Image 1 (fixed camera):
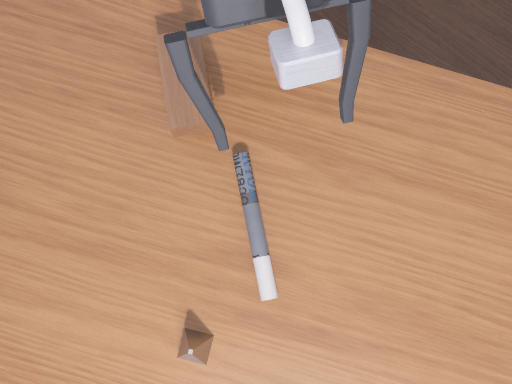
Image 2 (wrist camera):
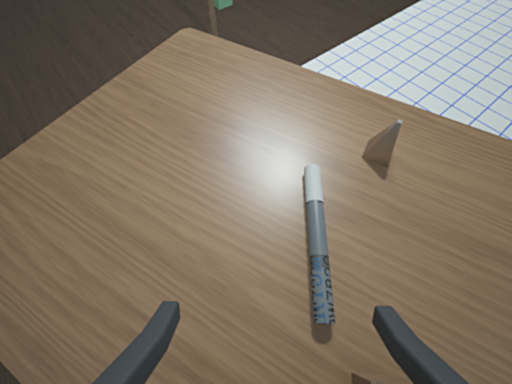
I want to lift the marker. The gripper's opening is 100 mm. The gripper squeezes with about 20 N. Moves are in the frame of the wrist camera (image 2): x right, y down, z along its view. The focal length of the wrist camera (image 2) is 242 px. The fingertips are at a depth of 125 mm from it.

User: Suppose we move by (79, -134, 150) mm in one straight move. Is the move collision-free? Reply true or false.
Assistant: false

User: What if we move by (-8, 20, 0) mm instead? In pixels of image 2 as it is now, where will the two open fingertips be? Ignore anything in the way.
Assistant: (164, 349) and (357, 354)

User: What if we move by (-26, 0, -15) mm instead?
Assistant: (113, 326) and (331, 331)

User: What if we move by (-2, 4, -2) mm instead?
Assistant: (175, 320) and (371, 325)

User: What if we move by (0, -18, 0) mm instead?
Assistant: (180, 275) and (373, 279)

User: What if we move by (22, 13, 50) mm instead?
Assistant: (232, 295) and (370, 298)

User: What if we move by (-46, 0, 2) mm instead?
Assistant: (94, 308) and (282, 312)

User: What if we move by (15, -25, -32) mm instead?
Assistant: (192, 286) and (453, 291)
